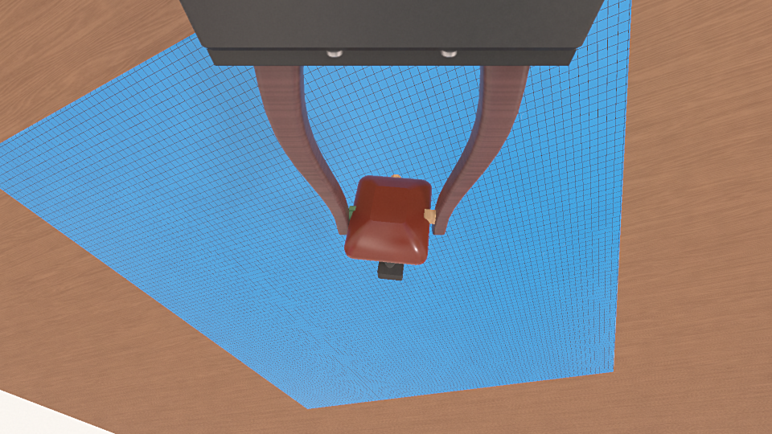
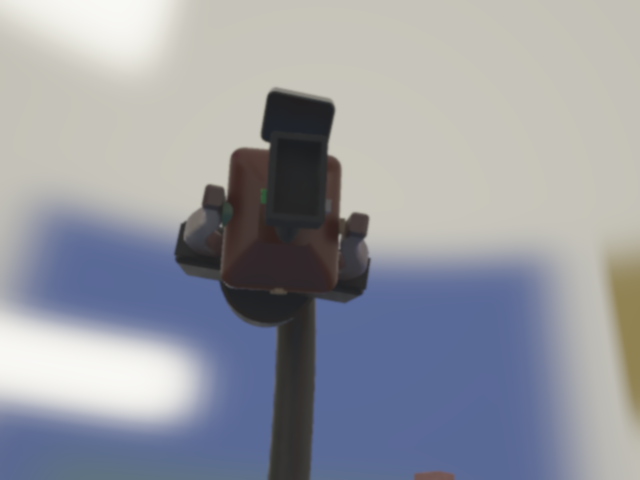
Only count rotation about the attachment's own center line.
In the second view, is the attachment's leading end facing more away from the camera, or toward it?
toward
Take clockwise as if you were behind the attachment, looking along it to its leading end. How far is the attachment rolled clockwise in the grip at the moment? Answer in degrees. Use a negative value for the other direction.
7
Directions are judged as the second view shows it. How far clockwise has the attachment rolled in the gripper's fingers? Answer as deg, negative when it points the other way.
-7
